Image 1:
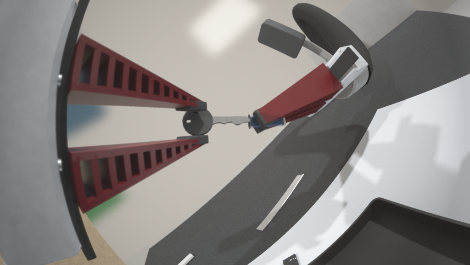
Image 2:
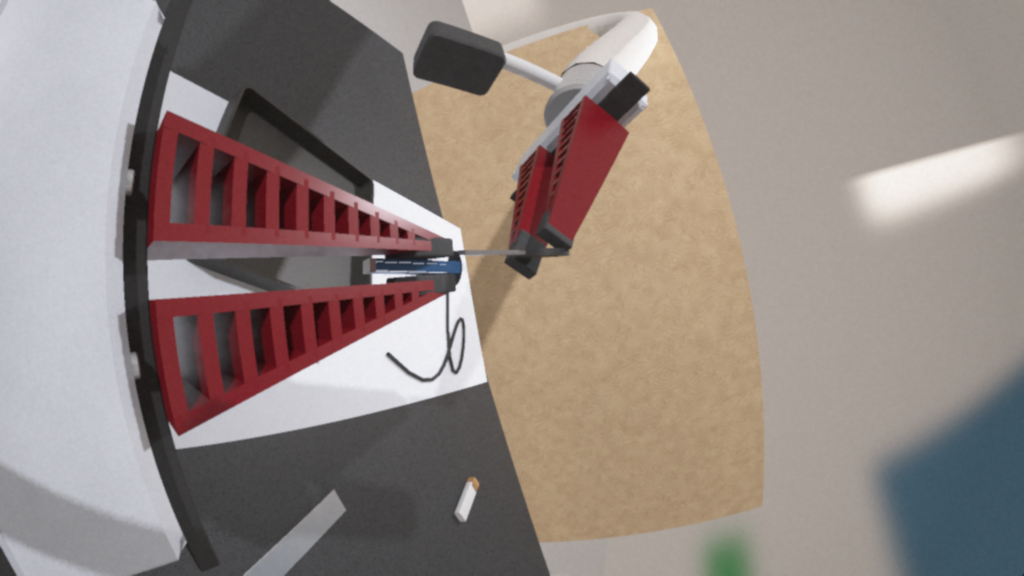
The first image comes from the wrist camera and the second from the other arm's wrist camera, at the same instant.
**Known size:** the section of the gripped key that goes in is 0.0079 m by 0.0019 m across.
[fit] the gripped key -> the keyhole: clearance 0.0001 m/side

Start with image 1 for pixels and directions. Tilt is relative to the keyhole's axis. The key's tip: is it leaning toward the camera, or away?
away

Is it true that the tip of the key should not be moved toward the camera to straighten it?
No

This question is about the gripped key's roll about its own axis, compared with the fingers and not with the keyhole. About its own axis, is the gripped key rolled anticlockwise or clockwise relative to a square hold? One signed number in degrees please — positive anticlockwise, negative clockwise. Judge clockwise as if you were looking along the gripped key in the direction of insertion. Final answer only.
+24

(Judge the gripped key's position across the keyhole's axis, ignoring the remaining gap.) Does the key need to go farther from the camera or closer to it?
Farther from the camera, by 6.7 mm.

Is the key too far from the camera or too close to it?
Too close to the camera, by 6.7 mm.
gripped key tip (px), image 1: (249, 120)
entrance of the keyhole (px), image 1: (249, 121)
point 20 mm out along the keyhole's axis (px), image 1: (227, 122)
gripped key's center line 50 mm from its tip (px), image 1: (192, 121)
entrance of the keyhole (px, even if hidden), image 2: (454, 268)
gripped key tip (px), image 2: (454, 253)
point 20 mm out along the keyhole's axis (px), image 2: (496, 270)
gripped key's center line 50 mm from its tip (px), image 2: (549, 253)
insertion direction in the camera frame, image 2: [-0.83, -0.02, -0.56]
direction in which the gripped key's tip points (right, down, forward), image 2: [-0.84, 0.03, -0.55]
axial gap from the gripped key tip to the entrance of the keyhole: 1.2 mm
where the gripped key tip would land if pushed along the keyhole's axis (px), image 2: (451, 252)
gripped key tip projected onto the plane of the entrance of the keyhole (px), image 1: (250, 120)

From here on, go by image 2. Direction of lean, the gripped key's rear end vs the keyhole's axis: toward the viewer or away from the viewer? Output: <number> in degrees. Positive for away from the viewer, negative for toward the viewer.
-1

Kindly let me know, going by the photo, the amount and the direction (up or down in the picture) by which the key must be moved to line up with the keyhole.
Down, 6.2 mm

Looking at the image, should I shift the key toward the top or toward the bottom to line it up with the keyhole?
Shift it toward the bottom of the image.
